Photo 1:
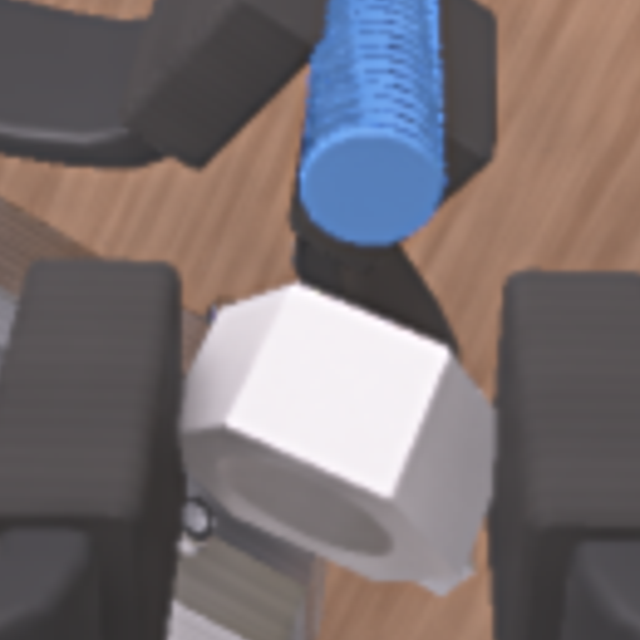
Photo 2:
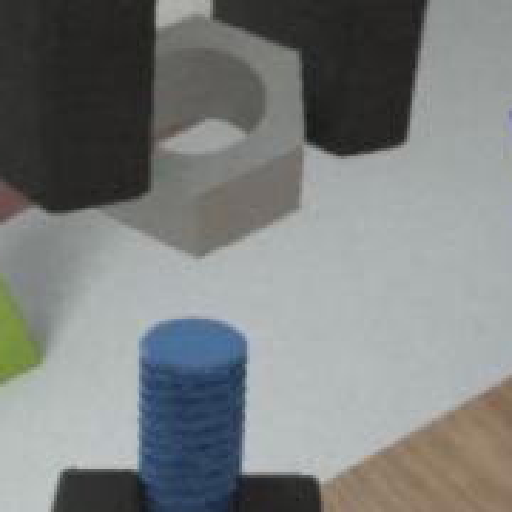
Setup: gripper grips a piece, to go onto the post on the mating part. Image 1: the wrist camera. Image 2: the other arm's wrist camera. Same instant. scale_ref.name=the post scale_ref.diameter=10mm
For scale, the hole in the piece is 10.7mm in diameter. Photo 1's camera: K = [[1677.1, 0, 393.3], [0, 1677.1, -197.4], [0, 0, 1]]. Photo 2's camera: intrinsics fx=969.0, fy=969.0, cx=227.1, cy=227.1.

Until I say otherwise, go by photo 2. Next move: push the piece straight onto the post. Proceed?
Not yet. Tilt the piece's tail end 3° to the right and 33° further from the camera, pivoting on its leading end. Then guide it straight on.
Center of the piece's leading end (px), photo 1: [366, 367]
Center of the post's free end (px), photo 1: [371, 190]
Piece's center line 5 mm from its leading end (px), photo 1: [331, 447]
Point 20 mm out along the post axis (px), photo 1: [364, 415]
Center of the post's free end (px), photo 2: [194, 341]
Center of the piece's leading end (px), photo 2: [199, 168]
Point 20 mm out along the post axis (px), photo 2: [201, 124]
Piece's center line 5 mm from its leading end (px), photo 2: [197, 128]
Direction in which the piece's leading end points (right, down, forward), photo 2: [0.01, 0.57, 0.82]
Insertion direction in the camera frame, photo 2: [-0.04, 0.92, 0.38]
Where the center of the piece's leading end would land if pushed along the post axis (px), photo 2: [194, 341]
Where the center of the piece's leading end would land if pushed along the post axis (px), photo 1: [371, 190]
